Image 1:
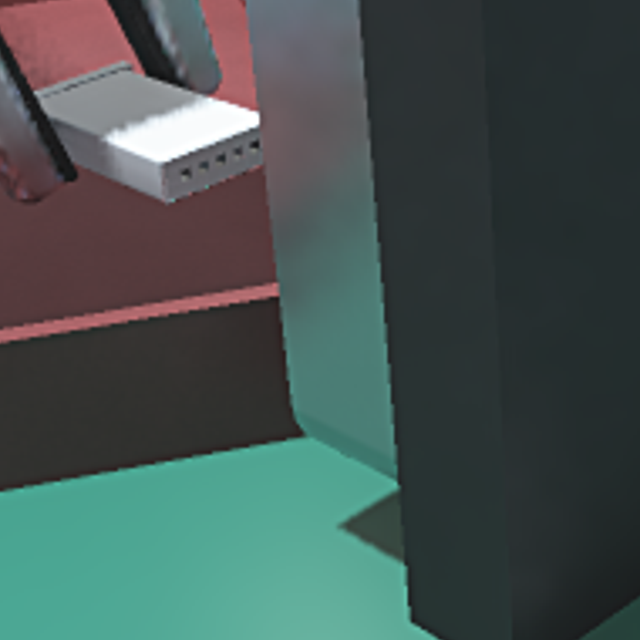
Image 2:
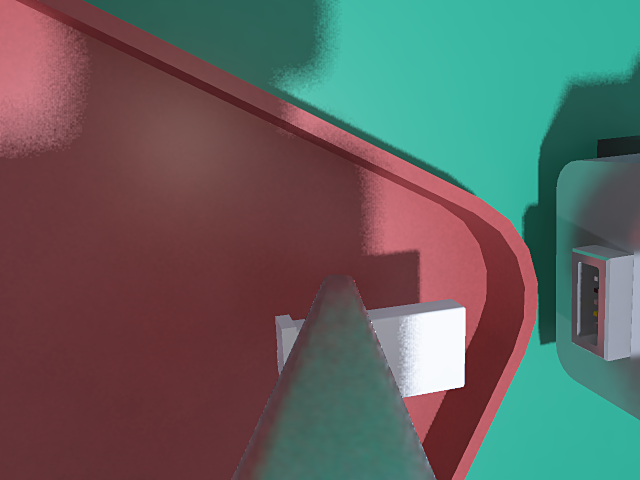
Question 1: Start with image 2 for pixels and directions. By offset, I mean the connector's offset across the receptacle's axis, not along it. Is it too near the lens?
No
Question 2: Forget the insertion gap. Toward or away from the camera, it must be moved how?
Toward the camera
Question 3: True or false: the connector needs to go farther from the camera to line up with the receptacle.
False
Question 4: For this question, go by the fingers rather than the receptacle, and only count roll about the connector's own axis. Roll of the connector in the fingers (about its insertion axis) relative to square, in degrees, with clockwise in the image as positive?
-11.1°
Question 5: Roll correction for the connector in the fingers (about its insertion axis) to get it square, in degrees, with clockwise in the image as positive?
11.1°
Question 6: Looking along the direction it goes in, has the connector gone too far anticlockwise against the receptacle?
No
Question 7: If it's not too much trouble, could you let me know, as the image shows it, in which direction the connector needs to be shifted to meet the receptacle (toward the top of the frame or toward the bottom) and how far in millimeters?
Toward the top of the frame, 2 mm
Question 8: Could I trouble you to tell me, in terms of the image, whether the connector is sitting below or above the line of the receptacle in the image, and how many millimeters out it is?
Below, 2 mm
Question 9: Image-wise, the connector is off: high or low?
Low
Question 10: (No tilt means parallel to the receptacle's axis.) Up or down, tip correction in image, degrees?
Up 1.6°
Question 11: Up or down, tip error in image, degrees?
Down 1.6°
